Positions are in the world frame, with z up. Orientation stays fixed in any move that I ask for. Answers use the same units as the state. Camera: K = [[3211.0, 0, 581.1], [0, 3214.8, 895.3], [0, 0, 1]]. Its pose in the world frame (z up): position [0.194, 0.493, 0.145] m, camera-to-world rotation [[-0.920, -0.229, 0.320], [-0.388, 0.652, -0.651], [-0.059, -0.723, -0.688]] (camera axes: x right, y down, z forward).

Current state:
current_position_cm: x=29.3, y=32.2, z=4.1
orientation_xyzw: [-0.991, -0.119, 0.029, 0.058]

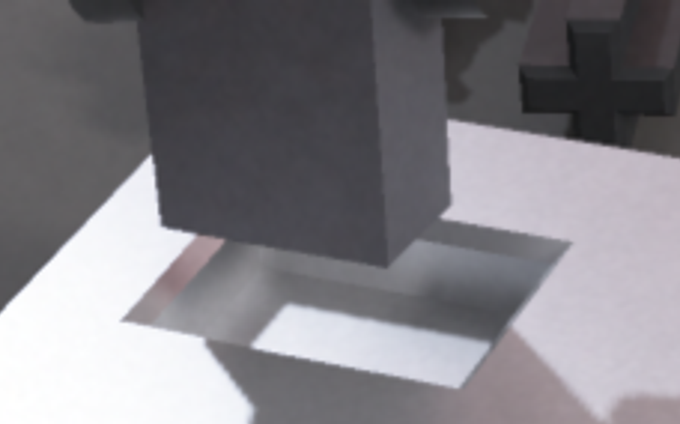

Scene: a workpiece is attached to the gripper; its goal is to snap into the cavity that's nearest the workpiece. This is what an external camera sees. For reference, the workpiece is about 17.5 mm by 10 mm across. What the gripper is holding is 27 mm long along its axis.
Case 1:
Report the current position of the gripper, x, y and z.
x=29.3, y=32.2, z=4.1

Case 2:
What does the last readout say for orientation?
[-0.991, -0.119, 0.029, 0.058]

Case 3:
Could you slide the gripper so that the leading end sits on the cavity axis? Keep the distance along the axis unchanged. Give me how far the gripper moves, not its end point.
x=-0.2, y=-0.1, z=0.0
